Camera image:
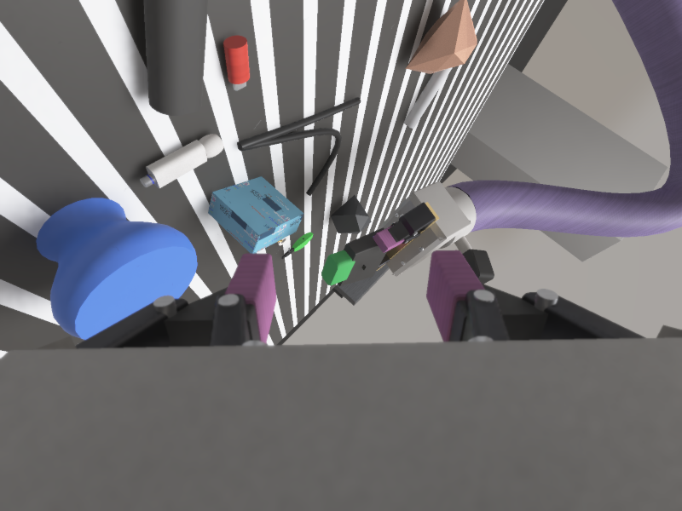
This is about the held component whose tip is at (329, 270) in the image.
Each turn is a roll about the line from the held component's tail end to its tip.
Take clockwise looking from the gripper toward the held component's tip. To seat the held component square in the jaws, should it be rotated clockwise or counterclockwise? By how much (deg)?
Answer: Counterclockwise, 15°
